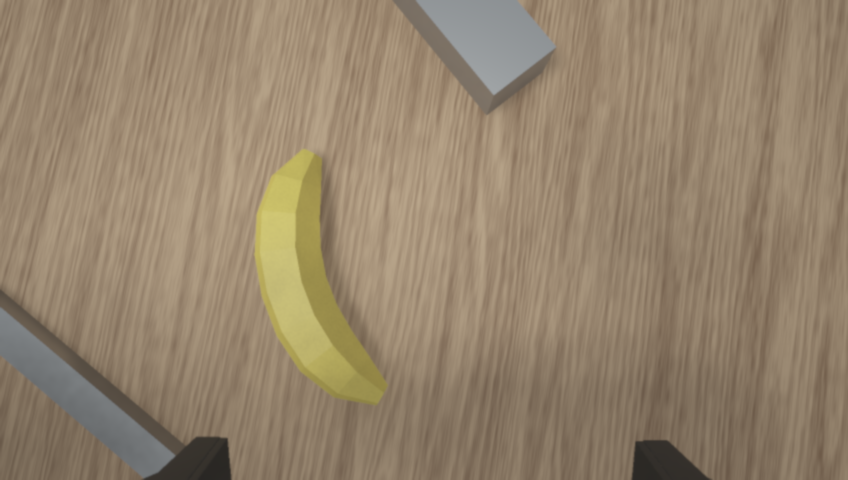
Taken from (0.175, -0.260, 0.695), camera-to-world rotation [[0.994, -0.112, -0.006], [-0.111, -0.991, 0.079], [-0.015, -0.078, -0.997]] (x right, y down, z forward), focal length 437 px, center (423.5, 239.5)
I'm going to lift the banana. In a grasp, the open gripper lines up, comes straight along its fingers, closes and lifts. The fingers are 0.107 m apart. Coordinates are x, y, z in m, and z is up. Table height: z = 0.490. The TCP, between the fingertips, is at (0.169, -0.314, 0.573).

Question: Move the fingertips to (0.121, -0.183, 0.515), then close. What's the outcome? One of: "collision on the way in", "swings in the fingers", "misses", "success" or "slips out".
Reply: misses
